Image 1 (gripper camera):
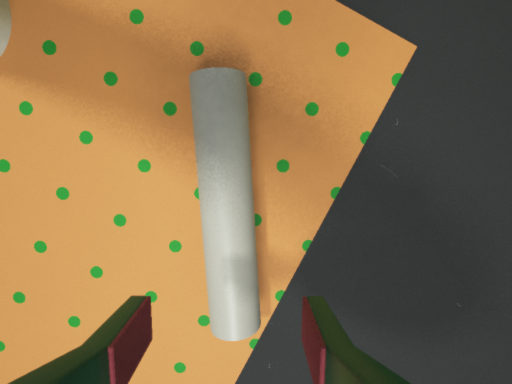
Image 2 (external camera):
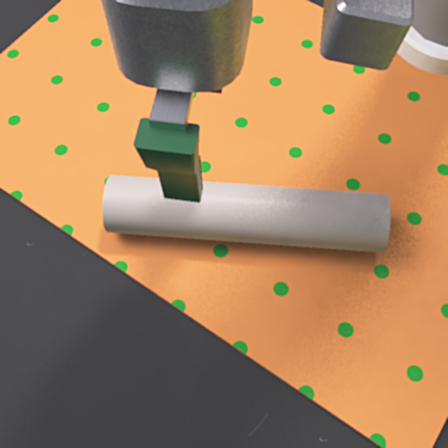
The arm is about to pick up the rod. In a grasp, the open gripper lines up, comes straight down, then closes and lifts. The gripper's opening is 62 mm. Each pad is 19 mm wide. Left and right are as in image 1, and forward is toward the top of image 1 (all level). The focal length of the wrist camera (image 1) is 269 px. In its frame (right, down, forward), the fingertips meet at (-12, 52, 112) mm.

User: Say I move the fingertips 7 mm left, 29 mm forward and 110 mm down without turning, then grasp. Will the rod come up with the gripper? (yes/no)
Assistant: yes

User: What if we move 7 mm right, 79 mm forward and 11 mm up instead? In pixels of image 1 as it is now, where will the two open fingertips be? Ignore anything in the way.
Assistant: (149, 116) and (333, 118)

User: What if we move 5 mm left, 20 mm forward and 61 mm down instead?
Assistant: (177, 230) and (276, 231)

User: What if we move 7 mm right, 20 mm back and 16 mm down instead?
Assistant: (181, 336) and (309, 336)

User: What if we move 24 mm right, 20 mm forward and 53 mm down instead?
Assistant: (223, 233) and (325, 234)

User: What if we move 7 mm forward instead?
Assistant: (151, 302) and (302, 302)

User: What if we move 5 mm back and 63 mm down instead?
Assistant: (188, 268) and (284, 268)

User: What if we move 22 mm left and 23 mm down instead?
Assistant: (124, 290) and (249, 290)
